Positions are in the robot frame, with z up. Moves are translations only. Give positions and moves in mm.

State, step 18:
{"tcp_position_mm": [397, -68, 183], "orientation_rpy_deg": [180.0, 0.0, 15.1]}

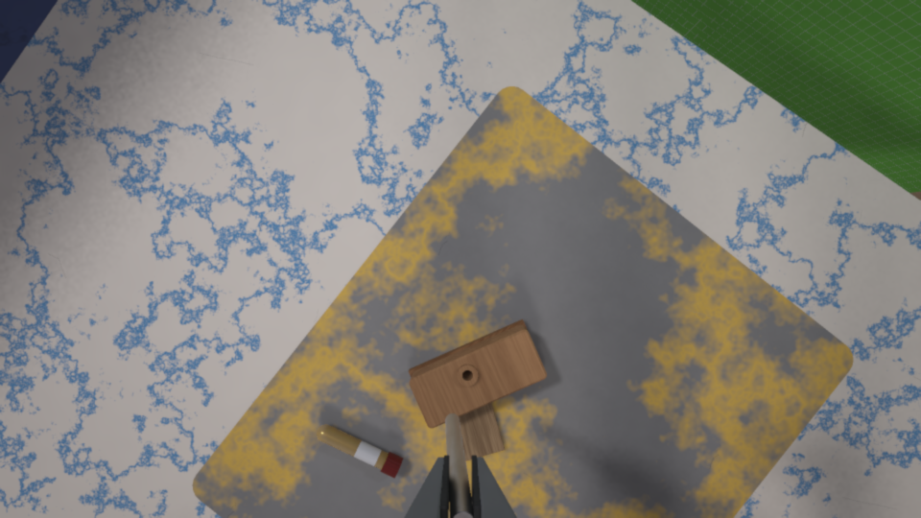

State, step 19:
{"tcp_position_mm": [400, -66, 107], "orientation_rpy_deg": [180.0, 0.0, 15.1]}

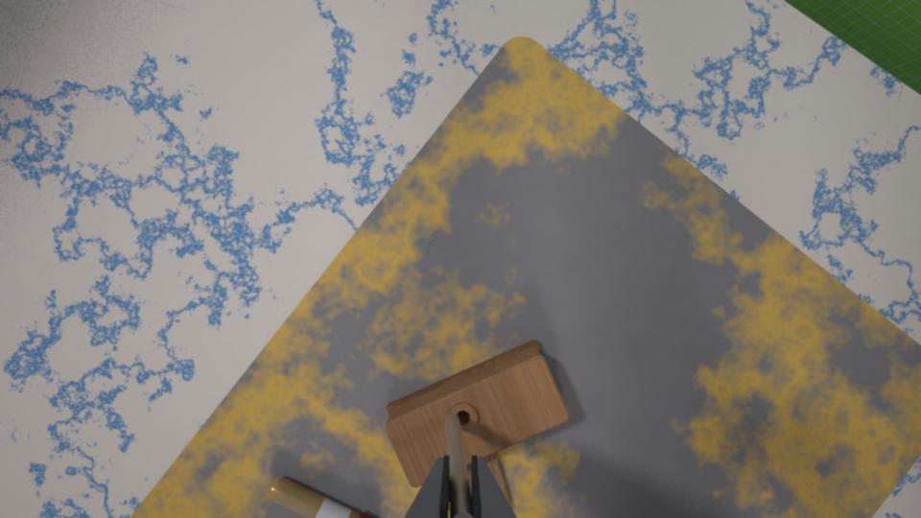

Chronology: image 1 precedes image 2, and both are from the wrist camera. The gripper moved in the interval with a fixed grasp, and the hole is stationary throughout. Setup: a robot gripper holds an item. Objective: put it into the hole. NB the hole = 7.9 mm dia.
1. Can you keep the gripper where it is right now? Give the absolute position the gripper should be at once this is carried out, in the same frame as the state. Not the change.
[400, -66, 107]
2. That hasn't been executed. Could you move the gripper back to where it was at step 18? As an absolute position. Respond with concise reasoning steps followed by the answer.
Now at [400, -66, 107]
Move by [-3, -2, 76]
x: 400 - 3 = 397
y: -66 - 2 = -68
z: 107 + 76 = 183
Answer: [397, -68, 183]
